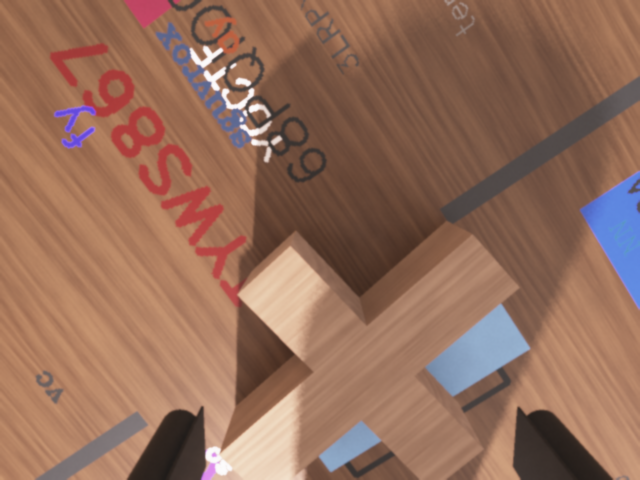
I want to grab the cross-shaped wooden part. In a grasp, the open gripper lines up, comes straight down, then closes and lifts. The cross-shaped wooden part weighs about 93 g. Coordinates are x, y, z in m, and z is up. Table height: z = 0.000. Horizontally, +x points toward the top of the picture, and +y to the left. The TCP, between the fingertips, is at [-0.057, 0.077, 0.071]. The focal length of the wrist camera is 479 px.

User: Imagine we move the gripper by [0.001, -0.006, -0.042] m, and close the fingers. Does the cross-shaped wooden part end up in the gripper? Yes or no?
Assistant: Yes

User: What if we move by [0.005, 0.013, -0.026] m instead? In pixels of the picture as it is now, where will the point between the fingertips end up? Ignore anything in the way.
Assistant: [312, 375]

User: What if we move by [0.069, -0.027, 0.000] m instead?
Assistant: [477, 174]
